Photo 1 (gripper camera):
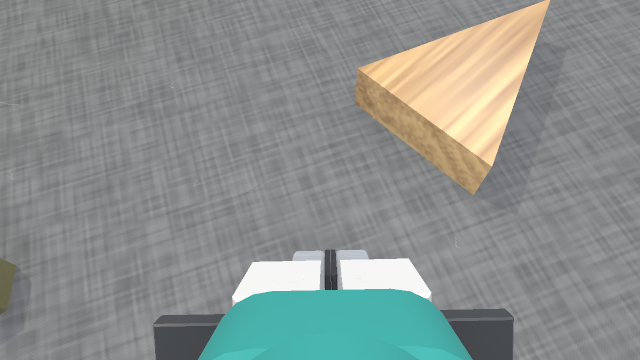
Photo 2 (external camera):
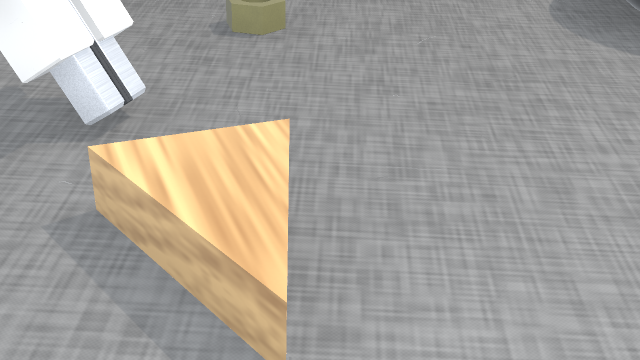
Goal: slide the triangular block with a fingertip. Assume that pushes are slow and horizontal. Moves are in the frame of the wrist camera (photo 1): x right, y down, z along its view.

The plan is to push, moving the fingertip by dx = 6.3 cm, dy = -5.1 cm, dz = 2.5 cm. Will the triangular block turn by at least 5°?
Yes.
